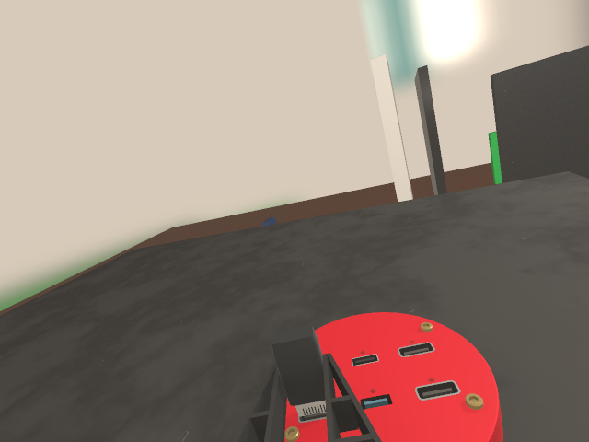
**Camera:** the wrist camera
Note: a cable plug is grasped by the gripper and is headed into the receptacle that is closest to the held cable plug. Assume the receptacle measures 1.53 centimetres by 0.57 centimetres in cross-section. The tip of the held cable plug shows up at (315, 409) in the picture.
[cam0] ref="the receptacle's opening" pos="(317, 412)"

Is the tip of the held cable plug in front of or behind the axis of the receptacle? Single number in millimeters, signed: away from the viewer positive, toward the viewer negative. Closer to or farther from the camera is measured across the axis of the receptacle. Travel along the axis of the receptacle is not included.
1
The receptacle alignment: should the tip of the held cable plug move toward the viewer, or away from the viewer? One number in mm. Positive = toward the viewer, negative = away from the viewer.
1
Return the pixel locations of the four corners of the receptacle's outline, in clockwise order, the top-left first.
(299, 410), (334, 403), (335, 415), (299, 421)
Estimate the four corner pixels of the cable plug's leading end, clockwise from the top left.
(299, 407), (331, 401), (332, 411), (298, 417)
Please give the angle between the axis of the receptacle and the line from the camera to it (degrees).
45
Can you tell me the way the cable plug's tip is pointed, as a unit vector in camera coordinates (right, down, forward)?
[0.26, 0.94, 0.22]
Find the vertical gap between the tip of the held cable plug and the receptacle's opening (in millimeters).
1
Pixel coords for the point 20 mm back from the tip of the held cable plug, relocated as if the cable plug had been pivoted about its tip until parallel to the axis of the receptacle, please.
(303, 370)
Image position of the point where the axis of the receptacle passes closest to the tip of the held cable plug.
(316, 410)
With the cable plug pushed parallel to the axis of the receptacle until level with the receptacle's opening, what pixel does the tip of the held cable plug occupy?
(316, 411)
